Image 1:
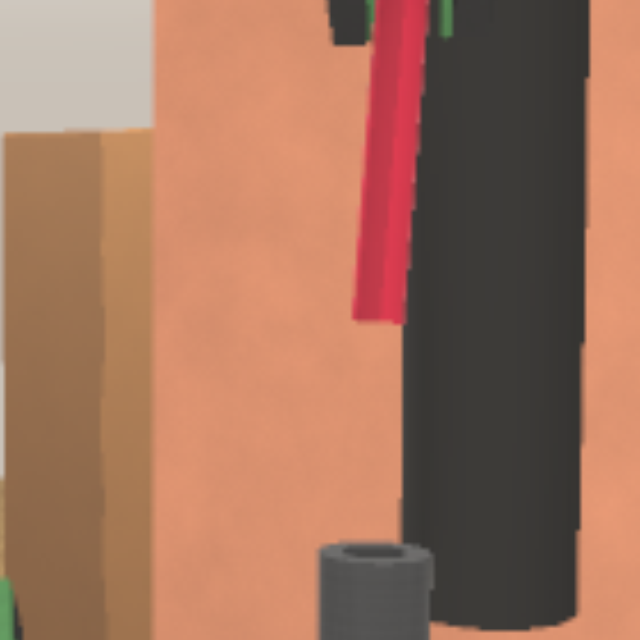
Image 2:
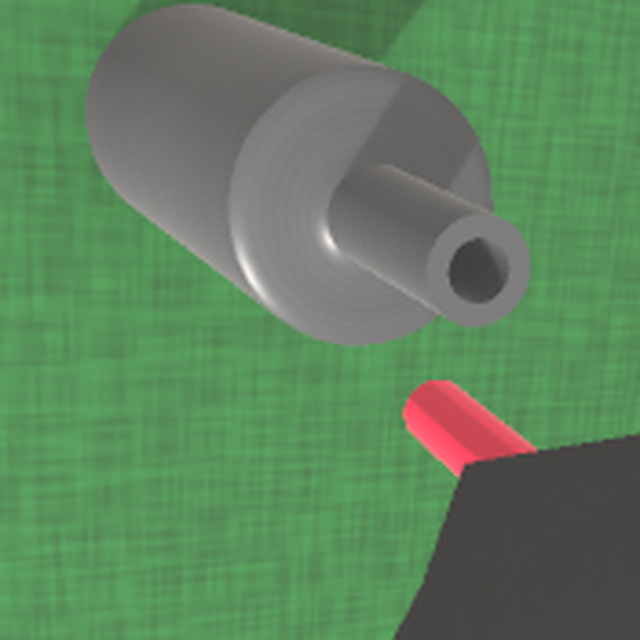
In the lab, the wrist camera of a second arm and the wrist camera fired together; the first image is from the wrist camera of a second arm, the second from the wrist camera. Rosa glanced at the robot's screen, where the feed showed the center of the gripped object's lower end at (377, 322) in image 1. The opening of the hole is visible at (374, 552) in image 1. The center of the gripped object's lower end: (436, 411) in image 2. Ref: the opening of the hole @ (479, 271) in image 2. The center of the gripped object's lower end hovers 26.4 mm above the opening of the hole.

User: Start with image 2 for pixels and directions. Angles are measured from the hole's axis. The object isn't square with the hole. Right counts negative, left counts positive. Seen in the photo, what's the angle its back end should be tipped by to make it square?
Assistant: -5°

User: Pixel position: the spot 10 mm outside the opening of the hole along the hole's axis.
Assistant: (518, 292)

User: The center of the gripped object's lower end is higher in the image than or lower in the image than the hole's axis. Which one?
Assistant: lower

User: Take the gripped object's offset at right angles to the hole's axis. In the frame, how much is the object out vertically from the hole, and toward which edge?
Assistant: 5.2 mm, toward the bottom edge

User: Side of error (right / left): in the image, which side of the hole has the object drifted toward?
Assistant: Left

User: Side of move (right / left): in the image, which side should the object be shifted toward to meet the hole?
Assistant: Right

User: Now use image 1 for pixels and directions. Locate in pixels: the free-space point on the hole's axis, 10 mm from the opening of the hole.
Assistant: (375, 470)

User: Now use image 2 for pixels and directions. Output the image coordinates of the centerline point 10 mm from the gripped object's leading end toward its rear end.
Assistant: (471, 441)

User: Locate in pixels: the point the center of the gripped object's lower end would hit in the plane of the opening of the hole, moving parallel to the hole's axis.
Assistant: (339, 340)

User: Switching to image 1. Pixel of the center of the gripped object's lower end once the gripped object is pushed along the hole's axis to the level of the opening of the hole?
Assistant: (374, 523)

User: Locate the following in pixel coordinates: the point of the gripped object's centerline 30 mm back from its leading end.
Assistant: (395, 87)

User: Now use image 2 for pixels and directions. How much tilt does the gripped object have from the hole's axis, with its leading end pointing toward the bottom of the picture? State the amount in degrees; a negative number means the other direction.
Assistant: 2

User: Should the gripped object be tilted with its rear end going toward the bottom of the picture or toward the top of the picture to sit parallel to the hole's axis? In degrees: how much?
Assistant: down, 2 degrees

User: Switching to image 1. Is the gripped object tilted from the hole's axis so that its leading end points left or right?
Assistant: left

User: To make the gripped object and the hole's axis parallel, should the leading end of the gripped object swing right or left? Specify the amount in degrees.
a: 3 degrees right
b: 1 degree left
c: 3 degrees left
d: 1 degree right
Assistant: a

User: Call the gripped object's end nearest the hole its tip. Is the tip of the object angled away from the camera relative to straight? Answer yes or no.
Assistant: no
